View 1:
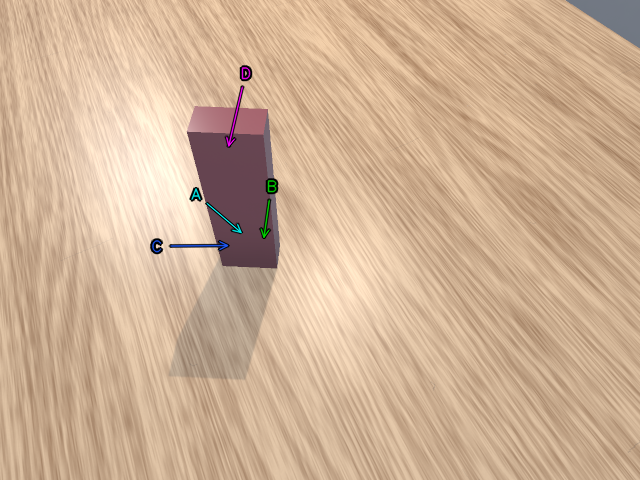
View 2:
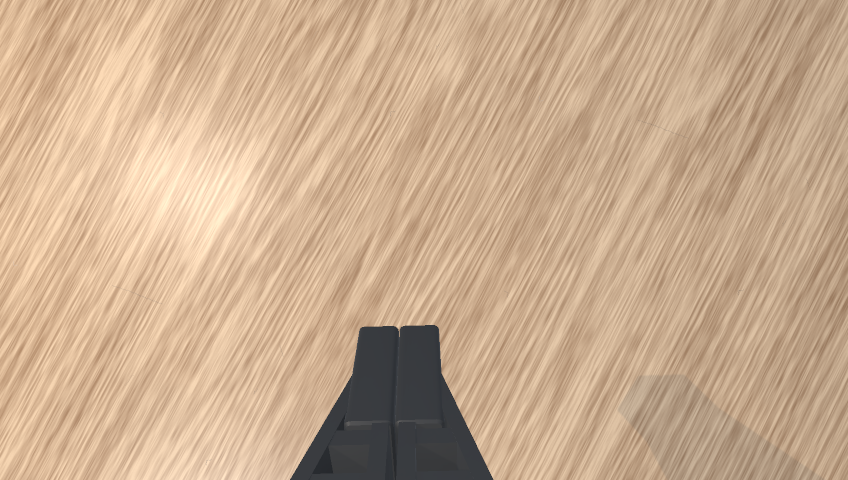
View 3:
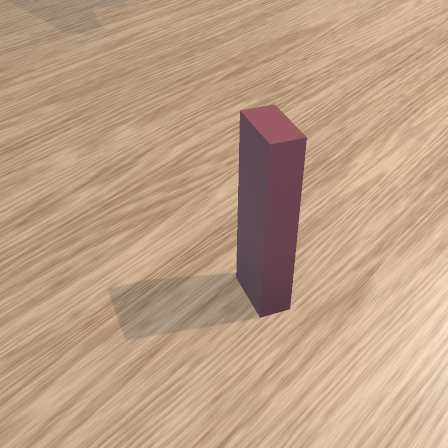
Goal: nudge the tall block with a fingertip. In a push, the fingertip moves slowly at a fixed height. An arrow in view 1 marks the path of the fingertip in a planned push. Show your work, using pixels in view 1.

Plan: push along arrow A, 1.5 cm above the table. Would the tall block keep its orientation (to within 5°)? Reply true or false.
Center of mass: (241, 198)
Path: (206, 203) to (240, 232)
The line of the push goes through the center of mass.
The fingertip meets that side 48° from head-on, so it slides along it, and the force ends up right of the center of mass.
That turns it counterclockwise.
Answer: false
